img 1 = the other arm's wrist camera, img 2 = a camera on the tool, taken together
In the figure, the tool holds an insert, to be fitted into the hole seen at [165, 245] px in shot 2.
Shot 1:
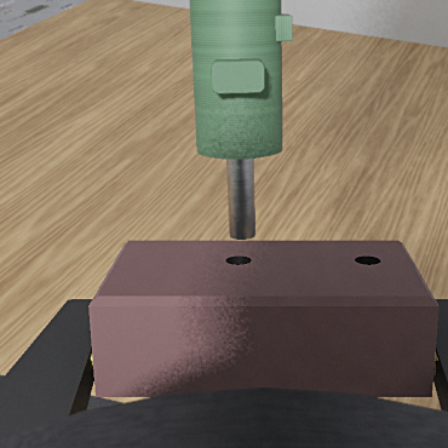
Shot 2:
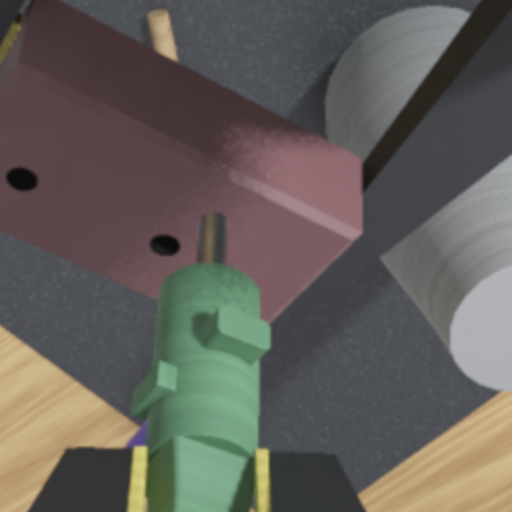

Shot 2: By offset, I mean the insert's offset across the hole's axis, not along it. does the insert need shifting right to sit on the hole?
no

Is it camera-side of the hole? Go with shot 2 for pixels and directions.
Yes.

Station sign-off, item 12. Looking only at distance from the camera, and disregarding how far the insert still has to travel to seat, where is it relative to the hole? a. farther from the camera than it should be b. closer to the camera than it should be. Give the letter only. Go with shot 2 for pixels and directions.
b

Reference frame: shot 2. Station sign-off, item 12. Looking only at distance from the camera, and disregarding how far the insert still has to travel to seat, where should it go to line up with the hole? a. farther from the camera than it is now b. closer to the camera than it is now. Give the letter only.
a
